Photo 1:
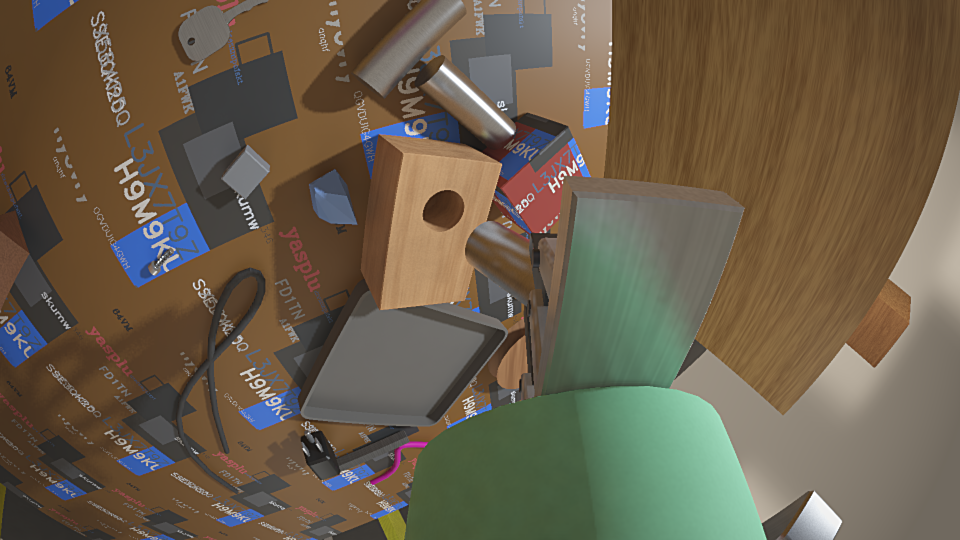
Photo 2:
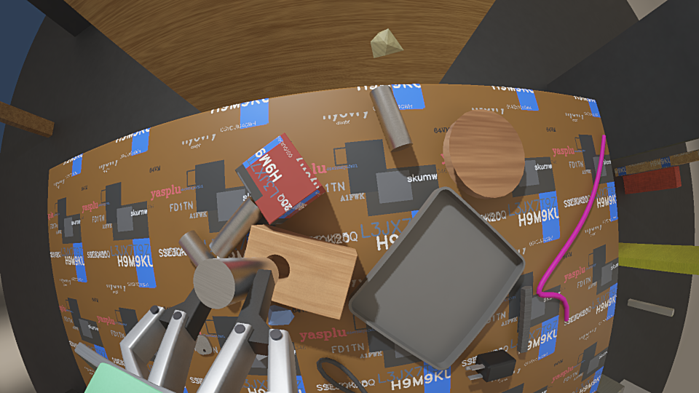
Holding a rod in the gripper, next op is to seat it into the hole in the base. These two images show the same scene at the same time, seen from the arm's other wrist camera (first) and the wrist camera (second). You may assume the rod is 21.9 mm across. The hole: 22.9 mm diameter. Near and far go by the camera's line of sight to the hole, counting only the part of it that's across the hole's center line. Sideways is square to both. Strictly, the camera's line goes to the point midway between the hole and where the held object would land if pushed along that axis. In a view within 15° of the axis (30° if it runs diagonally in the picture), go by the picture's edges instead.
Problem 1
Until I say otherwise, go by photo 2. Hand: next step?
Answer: Swing the rod's tail end 3 degrees to the right and 7 degrees toward the bottom of the picture, pivoting on its tip. Shift the rod 1.0 mm to the left and 3.4 mm toward the bottom of the picture. Then slide it straight in.
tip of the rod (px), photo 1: x=486, y=244
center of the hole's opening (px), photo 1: x=443, y=211
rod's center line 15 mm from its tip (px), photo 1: x=508, y=259
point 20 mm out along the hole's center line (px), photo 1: x=462, y=228
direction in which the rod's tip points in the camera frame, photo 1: [-0.61, -0.44, 0.66]
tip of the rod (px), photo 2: x=262, y=273
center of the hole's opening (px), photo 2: x=275, y=268
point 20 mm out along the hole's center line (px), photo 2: x=268, y=274
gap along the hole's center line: 35.9 mm
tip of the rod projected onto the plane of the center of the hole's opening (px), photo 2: x=276, y=264
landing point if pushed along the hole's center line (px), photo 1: x=450, y=211
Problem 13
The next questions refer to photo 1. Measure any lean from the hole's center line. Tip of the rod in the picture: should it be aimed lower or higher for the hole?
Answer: higher
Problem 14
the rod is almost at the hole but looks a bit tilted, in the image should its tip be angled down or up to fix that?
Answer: its tip should be angled up.
